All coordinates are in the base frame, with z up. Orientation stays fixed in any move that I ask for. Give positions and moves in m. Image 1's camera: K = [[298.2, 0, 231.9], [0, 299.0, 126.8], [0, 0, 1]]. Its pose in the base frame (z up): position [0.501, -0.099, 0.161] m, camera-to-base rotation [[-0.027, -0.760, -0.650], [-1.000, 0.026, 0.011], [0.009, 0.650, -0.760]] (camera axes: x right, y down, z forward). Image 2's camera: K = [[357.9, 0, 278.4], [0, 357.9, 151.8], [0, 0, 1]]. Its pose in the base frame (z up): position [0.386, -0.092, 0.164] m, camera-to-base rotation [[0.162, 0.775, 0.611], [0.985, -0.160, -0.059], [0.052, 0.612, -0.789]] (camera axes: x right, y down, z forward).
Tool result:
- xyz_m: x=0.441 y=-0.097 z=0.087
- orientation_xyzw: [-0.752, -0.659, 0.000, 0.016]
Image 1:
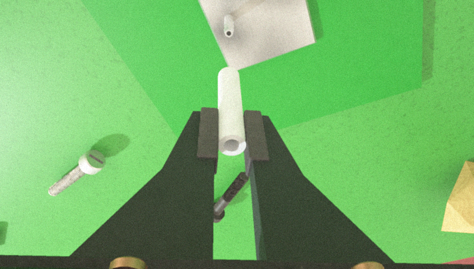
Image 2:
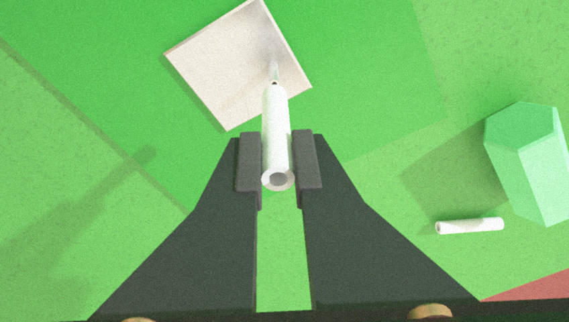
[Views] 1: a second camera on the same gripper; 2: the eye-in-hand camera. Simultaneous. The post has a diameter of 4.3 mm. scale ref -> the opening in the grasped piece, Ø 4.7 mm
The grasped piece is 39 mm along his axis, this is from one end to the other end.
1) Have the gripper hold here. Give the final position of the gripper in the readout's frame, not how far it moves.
x=0.441 y=-0.097 z=0.087
